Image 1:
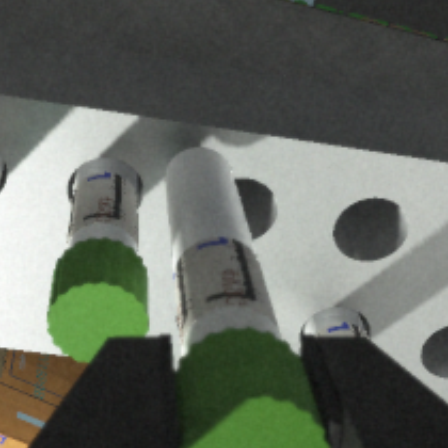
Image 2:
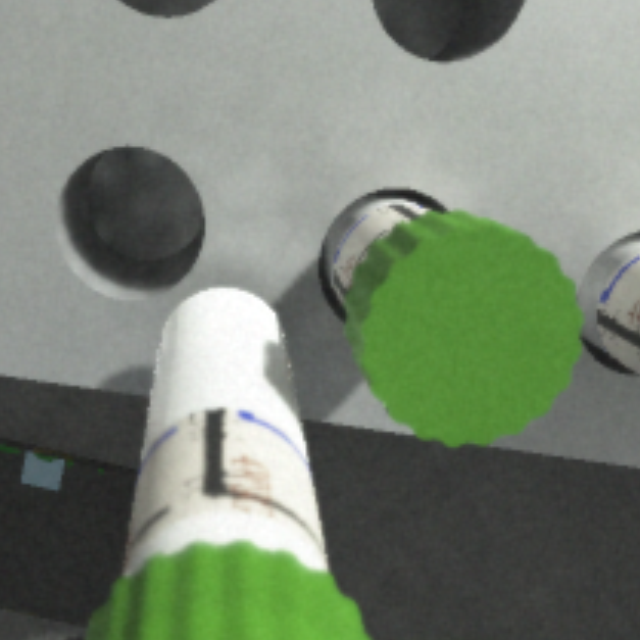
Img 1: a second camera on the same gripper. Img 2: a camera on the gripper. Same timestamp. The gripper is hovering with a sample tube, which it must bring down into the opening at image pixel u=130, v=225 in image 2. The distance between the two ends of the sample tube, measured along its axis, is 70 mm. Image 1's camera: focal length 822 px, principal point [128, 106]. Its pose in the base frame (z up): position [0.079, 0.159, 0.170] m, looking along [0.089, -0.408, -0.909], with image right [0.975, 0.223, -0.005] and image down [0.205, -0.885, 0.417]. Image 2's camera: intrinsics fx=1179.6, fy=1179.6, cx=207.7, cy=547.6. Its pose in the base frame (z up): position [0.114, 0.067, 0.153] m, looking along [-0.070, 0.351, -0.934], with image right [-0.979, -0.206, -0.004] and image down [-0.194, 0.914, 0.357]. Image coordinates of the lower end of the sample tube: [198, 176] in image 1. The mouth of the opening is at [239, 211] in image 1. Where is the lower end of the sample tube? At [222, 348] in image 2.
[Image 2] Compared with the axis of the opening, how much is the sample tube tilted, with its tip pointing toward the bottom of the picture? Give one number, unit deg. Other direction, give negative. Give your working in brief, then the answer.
Tip at [222, 348]
50 mm back along its center line: [225, 593]
If it were straight, that would be at [229, 520]
The difference has a component of 74.4 px toward the bottom of the picture
At about 15.83 px/mm, that's 74.4 / 15.83 = 4.7 mm
Its rear end leans asin(4.7 / 50) = 5° that way, so its tip points toward the top of the picture
Answer: -5
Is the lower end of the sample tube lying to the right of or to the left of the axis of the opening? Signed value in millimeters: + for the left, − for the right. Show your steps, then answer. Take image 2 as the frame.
Tip at [222, 348], opening at [130, 225]
Gap along the axis ≈ 6.3 mm
Pushed straight in, it lands at [222, 336]
Its miss has a component of 90.8 px to the right
Scale that way ≈ 9.91 px/mm
Offset = 90.8 / 9.91 = 9.2 mm
Answer: -9.2
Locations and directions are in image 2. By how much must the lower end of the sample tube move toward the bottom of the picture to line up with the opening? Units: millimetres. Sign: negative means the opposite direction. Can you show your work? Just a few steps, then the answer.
Tip at [222, 348], opening at [130, 225]
Gap along the axis ≈ 6.3 mm
Pushed straight in, it lands at [222, 336]
Its miss has a component of 111.5 px toward the bottom of the picture
Scale that way ≈ 10.06 px/mm
Offset = 111.5 / 10.06 = 11.1 mm
Answer: -11.1
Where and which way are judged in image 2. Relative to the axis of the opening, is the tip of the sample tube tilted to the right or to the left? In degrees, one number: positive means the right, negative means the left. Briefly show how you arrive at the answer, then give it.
Tip at [222, 348]
50 mm back along its center line: [225, 593]
If it were straight, that would be at [229, 520]
The difference has a component of 2.8 px to the left
At about 17.01 px/mm, that's 2.8 / 17.01 = 0.2 mm
Its rear end leans asin(0.2 / 50) = 0° that way
Answer: 0
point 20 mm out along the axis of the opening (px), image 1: [253, 272]
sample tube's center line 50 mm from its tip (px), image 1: [230, 340]
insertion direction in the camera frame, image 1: [0.01, -0.42, 0.91]
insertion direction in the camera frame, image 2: [0.00, -0.36, 0.93]
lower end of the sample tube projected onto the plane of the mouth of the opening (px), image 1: [195, 160]
